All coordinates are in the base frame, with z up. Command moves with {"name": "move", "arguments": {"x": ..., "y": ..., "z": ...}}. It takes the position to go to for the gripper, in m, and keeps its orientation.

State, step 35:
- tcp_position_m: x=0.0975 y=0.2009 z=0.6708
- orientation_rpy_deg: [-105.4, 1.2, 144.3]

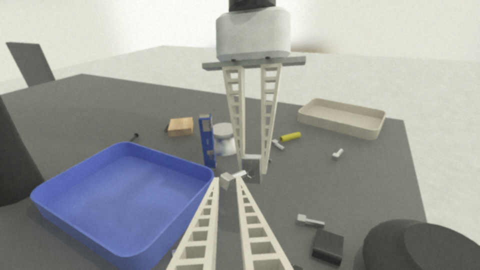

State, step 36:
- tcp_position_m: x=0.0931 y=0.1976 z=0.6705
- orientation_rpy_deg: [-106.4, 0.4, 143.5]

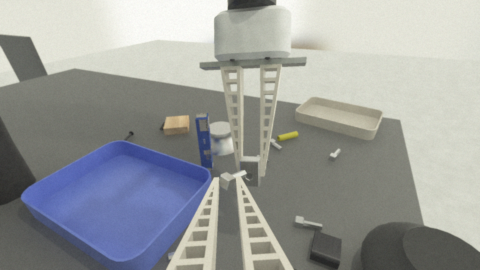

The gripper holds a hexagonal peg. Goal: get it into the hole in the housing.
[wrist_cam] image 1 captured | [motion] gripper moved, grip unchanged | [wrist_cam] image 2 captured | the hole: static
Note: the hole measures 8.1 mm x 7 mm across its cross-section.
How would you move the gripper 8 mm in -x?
{"name": "move", "arguments": {"x": 0.0851, "y": 0.1976, "z": 0.6705}}
